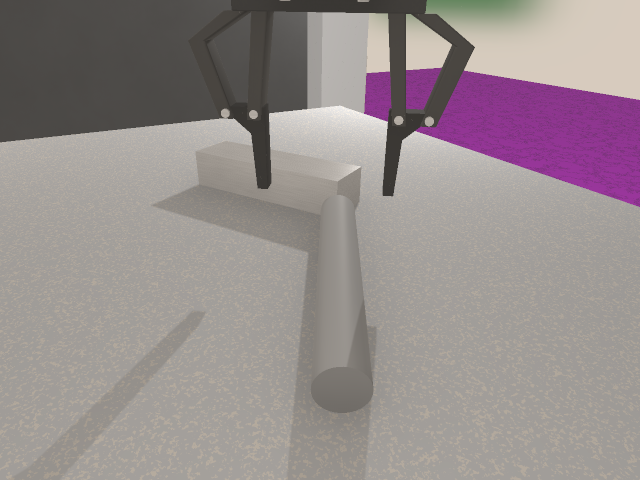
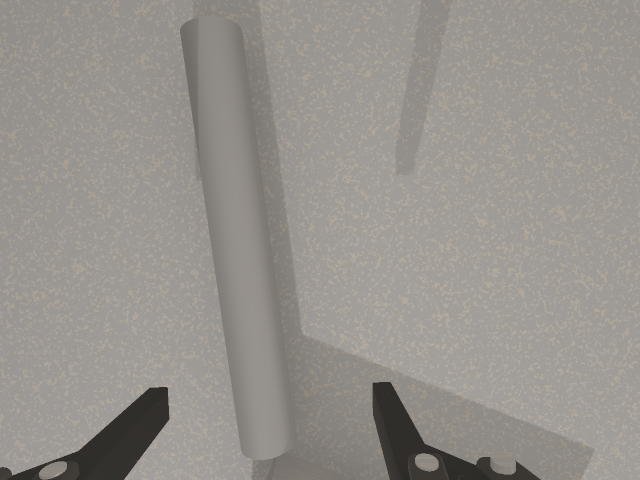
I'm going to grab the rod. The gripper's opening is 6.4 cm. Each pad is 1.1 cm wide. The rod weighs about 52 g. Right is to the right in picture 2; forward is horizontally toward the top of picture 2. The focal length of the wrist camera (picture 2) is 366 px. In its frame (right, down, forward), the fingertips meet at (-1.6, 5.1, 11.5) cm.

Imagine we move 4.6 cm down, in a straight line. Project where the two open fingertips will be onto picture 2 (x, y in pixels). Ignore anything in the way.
(212, 349) and (357, 346)

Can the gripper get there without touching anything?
No

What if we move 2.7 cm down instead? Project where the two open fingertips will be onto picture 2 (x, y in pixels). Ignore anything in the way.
(197, 367) and (362, 363)

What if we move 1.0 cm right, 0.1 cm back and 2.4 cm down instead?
(222, 374) and (390, 370)

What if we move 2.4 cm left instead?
(92, 403) and (296, 398)

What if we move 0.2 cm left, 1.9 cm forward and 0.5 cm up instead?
(152, 348) and (367, 343)

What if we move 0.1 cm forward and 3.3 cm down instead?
(201, 359) and (360, 355)
